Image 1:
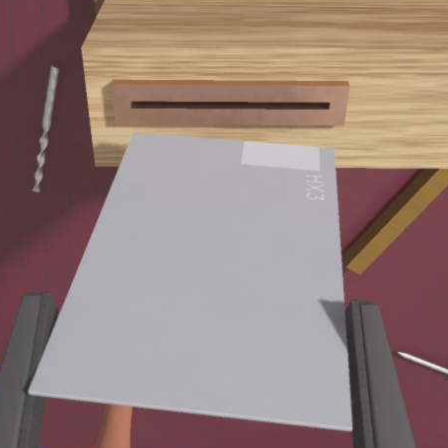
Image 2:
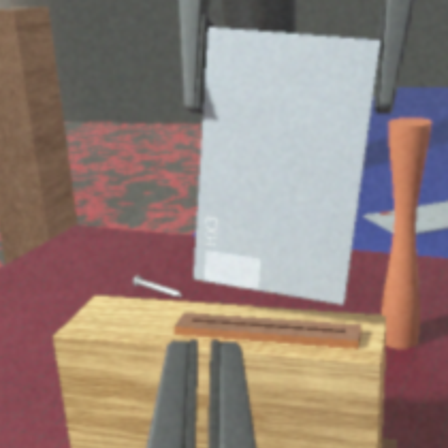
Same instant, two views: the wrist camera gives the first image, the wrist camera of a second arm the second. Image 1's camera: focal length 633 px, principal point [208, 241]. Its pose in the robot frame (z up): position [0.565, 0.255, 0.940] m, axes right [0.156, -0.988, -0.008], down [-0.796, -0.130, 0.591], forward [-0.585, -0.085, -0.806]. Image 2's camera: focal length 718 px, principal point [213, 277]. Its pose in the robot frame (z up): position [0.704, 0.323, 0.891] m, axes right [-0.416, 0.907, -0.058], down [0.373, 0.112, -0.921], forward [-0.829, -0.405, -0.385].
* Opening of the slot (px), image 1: [229, 105]
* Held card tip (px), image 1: [232, 141]
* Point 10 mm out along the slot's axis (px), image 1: [230, 121]
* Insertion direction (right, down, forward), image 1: [0.01, -0.59, 0.81]
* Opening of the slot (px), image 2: [266, 325]
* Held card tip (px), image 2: [266, 291]
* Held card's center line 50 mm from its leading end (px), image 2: [280, 149]
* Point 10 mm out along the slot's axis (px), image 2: [265, 299]
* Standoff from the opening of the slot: 10.9 mm
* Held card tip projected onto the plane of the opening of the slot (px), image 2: [267, 318]
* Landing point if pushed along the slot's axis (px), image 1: [231, 123]
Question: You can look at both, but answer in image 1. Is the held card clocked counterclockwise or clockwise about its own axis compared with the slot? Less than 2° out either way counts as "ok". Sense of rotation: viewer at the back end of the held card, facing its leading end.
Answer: ok
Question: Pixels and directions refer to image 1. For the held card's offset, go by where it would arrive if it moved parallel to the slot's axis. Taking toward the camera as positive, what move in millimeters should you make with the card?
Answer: 5.4 mm
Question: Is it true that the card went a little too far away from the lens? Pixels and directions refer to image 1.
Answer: Yes
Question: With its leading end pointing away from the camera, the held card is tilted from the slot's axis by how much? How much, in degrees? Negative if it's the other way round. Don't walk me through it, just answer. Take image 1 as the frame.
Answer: -3
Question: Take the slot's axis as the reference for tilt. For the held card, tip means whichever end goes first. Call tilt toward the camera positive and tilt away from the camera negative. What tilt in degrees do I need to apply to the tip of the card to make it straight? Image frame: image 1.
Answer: -3°
